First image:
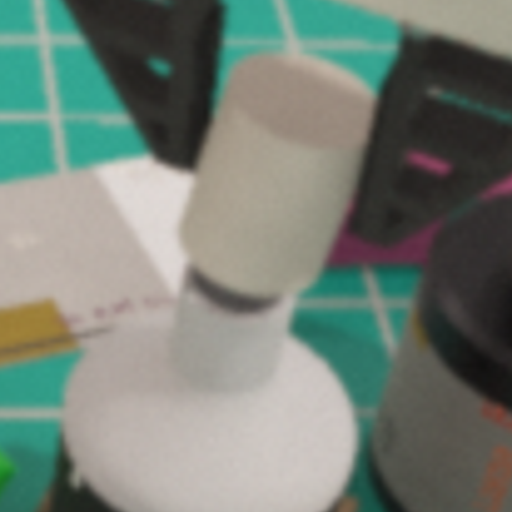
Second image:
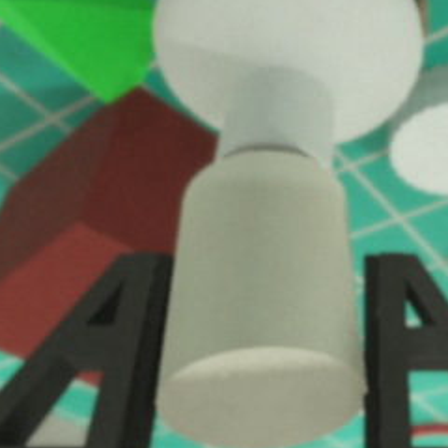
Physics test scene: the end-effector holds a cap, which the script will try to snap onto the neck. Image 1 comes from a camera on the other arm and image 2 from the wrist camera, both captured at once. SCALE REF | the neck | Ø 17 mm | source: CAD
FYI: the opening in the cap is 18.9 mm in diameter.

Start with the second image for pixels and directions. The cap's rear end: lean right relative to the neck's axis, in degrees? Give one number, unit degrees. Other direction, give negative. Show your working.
Leading end at (266, 206)
20 mm back along its center line: (264, 340)
If it were straight, that would be at (247, 346)
The difference has a component of 16.1 px right
At about 8.84 px/mm, that's 16.1 / 8.84 = 1.8 mm
Its rear end leans asin(1.8 / 20) = 5° that way, so its leading end points left
Answer: 5

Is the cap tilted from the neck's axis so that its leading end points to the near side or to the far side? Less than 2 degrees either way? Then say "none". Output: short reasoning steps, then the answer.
If it were straight, the cap would be seen about 52° from end-on
It's seen about 48° from end-on
Its rear end leans 52 - 48 = 4° to the near side, so its leading end points to the far side
Answer: Far side

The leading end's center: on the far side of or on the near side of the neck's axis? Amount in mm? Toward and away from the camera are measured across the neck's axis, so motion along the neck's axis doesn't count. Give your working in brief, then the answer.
The second image: leading end at (266, 206), neck at (272, 181)
The first image: leading end at (248, 246), neck at (239, 281)
Let g be the gap along the axis, d the offset away from the second image's camera, and s the offset to the right in the second image
s ≈ -0.4 mm
In the second image it looks 3.5 mm out along the axis: 0.77 g + 0.64 d = 3.5
In the first image it looks 5.2 mm out along the axis: 0.75 g - 0.6 d - 0.27 s = 5.2
Solving: g = 5.7 mm, d = -1.4 mm
Answer: Near side, 1.4 mm

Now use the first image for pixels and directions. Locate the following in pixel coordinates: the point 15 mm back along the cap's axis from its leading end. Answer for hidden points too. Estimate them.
(278, 168)

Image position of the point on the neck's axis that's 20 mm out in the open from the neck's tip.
(262, 177)

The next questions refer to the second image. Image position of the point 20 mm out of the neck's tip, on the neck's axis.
(255, 307)

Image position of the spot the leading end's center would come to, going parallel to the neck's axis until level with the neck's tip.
(270, 175)

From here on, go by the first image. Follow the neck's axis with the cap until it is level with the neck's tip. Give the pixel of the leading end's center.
(242, 275)

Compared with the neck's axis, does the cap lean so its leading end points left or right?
Left

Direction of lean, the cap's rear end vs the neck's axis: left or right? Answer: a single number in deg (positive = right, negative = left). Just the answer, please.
6
